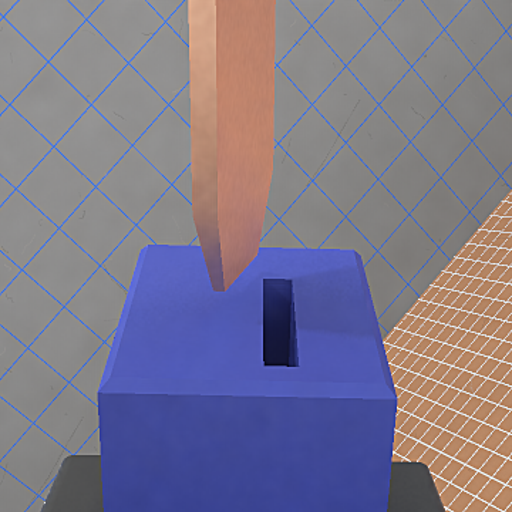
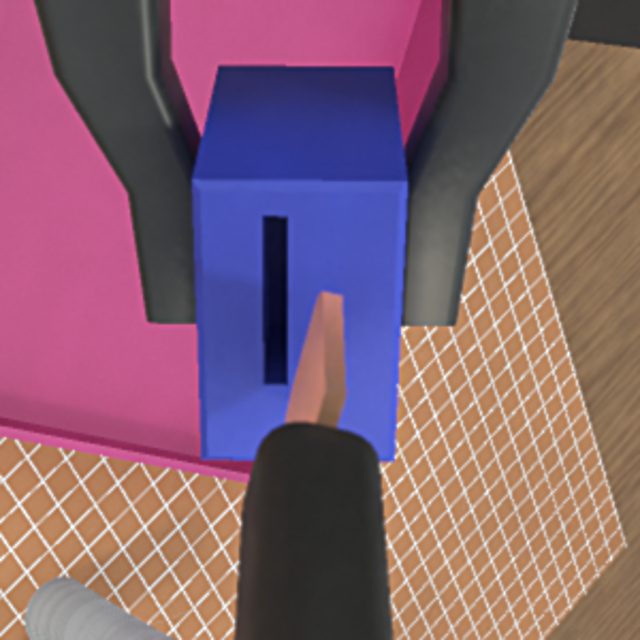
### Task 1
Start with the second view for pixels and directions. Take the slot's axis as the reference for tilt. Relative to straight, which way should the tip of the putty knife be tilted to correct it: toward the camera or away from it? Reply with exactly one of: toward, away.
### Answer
away

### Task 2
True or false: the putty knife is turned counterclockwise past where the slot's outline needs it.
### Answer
False

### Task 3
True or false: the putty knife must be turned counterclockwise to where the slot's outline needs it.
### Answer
True

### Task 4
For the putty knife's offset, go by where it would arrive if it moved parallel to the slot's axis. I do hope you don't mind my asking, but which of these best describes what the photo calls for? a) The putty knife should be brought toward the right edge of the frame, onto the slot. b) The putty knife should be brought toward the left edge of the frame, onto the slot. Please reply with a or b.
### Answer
b

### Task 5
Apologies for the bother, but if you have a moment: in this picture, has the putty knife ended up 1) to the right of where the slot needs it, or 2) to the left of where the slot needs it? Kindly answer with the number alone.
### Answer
1

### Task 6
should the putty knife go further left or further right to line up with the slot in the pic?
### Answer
further left

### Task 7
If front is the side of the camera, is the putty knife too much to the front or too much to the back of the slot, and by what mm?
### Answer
Too much to the back, 3.6 mm.
